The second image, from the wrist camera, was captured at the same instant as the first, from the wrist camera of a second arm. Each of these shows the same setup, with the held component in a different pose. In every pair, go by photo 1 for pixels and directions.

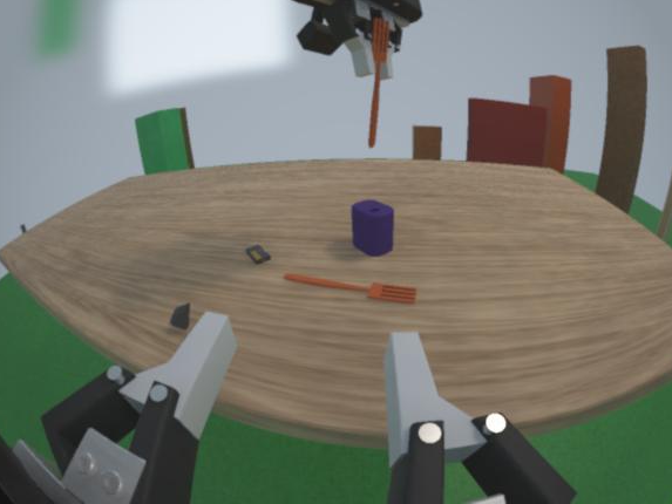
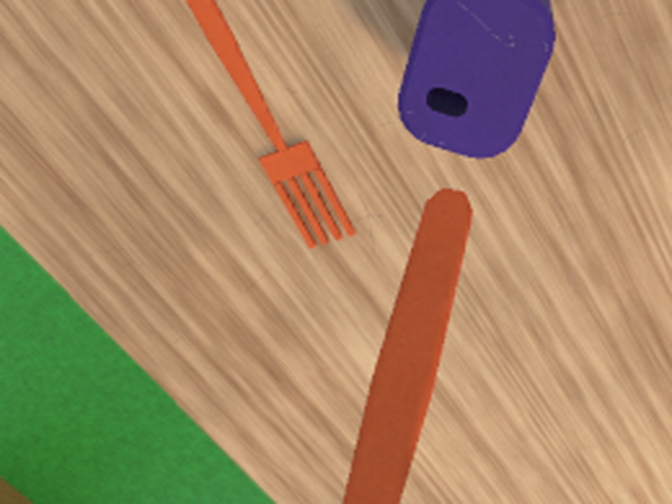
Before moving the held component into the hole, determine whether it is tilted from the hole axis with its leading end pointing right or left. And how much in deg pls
left, 7 deg
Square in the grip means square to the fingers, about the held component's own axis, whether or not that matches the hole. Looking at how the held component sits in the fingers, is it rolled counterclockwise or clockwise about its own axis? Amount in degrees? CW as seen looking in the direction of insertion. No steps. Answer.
clockwise, 3 deg
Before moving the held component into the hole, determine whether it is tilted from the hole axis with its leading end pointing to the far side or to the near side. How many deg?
far side, 11 deg
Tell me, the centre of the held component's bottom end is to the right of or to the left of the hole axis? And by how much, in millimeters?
left, 2 mm
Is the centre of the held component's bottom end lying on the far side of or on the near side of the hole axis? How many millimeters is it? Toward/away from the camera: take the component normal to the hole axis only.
far side, 9 mm
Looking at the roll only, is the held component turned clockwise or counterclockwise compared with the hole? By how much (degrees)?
counterclockwise, 10 deg
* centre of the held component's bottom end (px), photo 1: (371, 147)
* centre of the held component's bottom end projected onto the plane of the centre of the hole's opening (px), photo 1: (372, 206)

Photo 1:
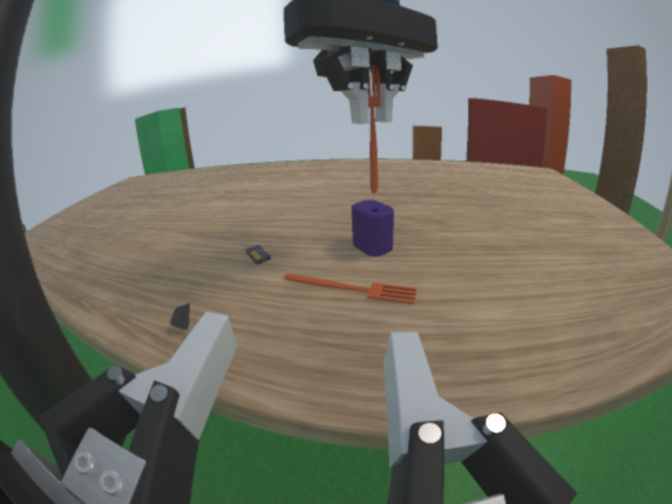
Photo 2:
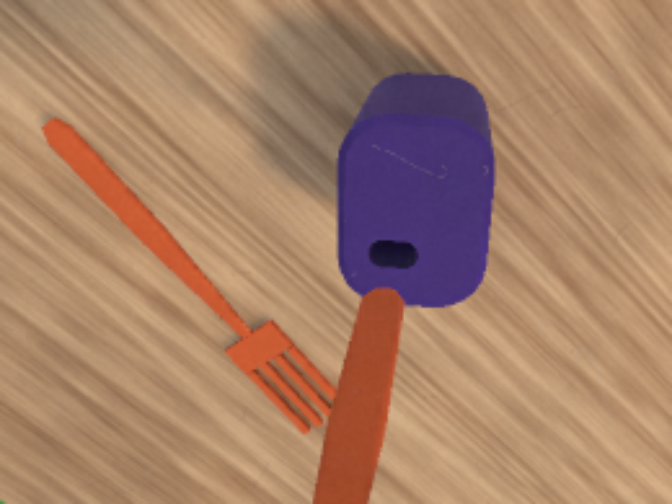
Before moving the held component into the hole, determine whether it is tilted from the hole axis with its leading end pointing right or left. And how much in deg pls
0 deg
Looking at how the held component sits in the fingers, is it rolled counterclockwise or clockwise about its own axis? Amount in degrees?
0 deg
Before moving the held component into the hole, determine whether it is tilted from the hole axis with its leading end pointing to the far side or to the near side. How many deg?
0 deg
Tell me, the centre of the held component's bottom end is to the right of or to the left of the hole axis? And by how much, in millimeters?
0 mm
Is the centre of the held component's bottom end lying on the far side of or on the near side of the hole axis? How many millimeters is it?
0 mm
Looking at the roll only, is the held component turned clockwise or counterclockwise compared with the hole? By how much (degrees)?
0 deg
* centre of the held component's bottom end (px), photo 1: (374, 192)
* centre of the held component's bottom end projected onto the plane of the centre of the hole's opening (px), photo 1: (374, 210)

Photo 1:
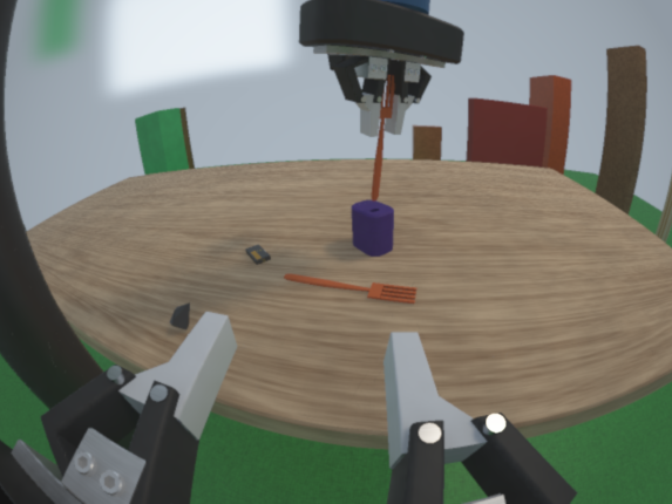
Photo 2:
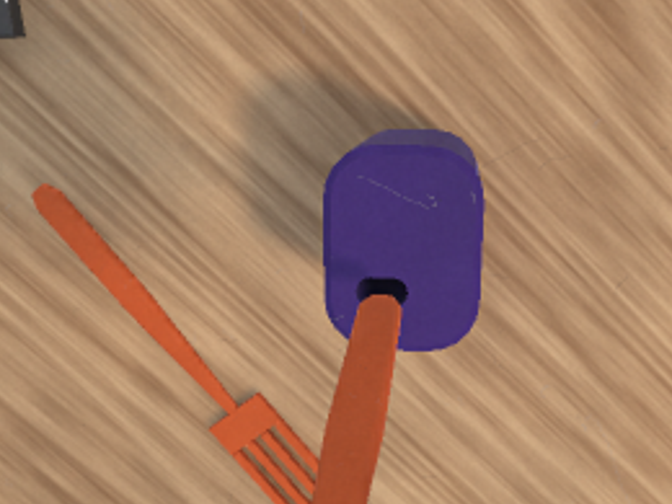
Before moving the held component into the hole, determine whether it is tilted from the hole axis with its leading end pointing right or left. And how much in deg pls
left, 6 deg
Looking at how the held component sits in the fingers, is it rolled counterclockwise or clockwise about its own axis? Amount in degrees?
0 deg
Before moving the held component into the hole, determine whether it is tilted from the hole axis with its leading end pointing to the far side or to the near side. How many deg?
far side, 7 deg
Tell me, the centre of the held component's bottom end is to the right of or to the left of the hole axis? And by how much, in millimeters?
0 mm
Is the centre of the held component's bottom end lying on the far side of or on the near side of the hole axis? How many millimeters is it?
far side, 2 mm
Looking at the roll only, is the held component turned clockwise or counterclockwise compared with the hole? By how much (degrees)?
clockwise, 2 deg
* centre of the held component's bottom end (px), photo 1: (374, 200)
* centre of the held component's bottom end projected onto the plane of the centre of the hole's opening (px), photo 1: (374, 209)

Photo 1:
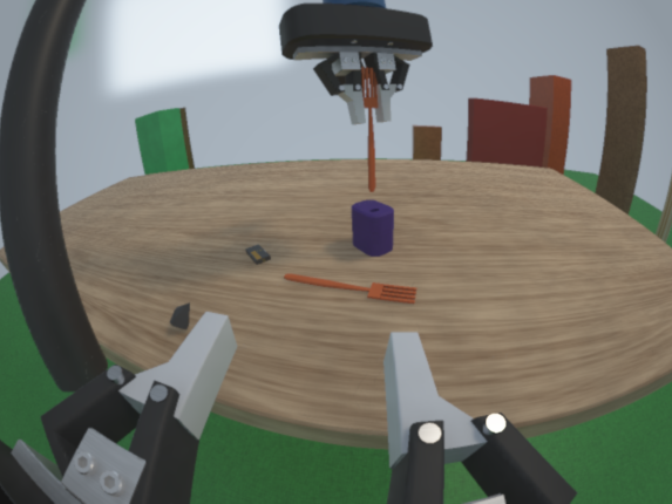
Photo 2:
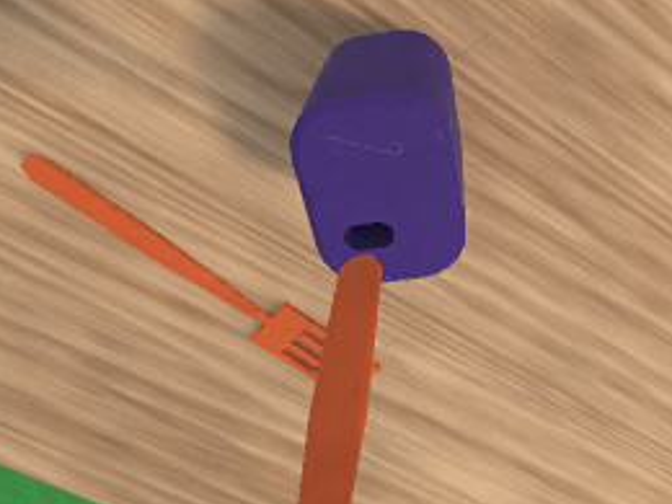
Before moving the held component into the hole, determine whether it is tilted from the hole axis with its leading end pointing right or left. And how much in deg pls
0 deg
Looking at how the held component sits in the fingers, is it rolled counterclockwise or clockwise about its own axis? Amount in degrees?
counterclockwise, 17 deg
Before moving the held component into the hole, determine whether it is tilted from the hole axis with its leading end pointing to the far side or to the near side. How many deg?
near side, 2 deg
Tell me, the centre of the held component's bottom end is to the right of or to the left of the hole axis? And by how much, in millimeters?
left, 2 mm
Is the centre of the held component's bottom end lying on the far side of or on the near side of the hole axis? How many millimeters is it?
far side, 5 mm
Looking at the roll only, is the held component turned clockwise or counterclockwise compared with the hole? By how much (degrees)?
counterclockwise, 6 deg
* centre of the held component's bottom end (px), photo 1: (372, 191)
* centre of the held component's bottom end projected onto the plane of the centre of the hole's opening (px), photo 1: (372, 208)

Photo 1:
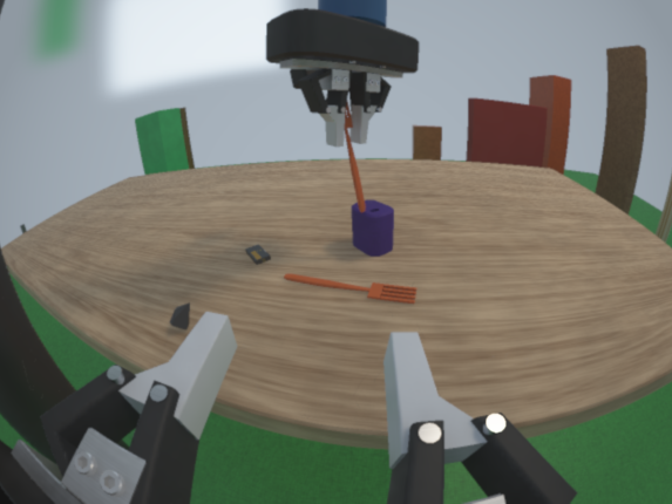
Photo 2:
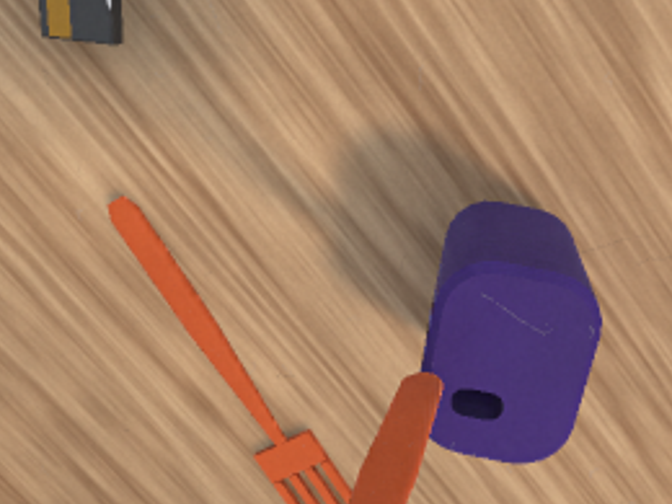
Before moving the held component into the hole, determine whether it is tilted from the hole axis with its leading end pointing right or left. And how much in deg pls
right, 9 deg
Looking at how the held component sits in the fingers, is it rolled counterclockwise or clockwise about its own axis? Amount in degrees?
counterclockwise, 6 deg
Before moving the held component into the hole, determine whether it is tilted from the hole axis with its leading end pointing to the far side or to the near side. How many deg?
near side, 4 deg
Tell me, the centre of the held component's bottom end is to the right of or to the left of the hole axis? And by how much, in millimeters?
left, 11 mm
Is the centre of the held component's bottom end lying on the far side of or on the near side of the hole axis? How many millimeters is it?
near side, 4 mm
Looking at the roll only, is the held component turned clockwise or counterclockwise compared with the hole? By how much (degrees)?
counterclockwise, 14 deg
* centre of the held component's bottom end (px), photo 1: (362, 211)
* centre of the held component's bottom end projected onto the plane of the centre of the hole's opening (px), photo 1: (363, 211)
